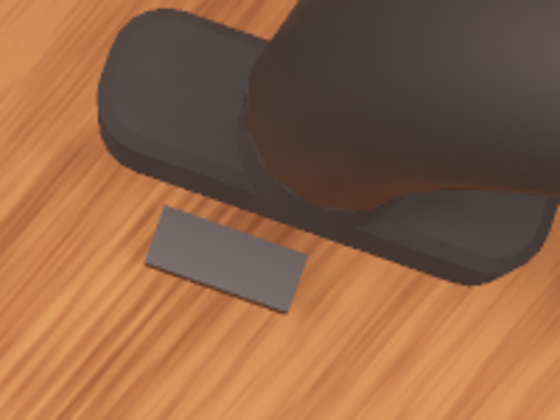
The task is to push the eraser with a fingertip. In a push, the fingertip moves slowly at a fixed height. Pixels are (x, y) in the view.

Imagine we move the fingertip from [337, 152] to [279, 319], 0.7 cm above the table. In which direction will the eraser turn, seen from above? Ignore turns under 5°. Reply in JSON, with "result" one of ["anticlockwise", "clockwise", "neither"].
{"result": "clockwise"}
